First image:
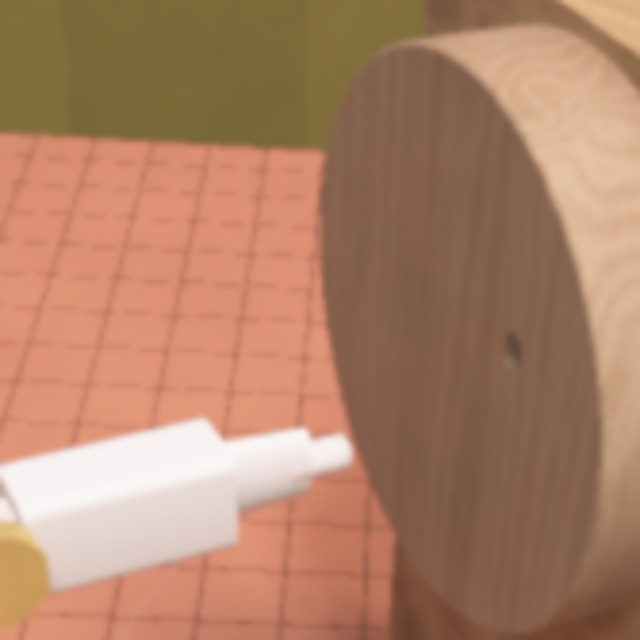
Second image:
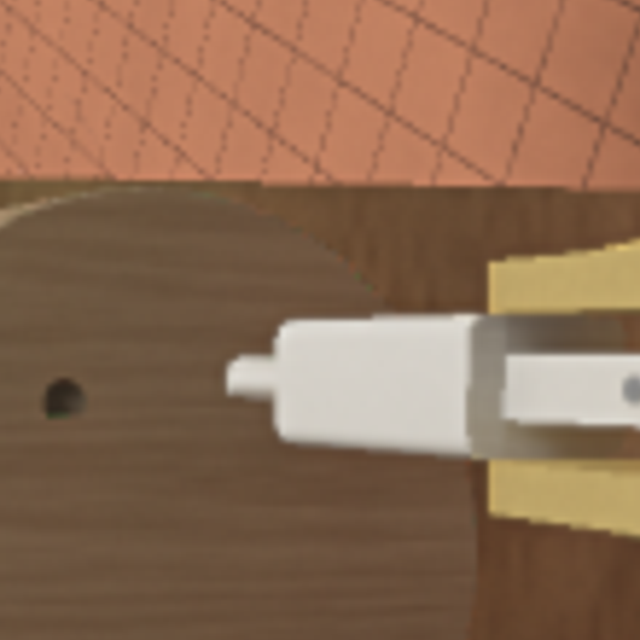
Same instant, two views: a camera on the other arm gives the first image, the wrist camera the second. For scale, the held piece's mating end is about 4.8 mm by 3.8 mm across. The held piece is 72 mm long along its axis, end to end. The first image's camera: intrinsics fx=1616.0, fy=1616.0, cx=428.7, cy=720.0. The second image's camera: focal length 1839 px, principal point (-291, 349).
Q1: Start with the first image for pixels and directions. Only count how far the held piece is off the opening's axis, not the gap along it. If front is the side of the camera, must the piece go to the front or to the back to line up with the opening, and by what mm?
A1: To the front, 2.3 mm.
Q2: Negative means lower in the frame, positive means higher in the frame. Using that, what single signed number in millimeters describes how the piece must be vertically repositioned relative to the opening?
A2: +7.8 mm
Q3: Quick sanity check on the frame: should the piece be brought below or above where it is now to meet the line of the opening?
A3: Above
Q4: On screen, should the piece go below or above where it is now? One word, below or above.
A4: above
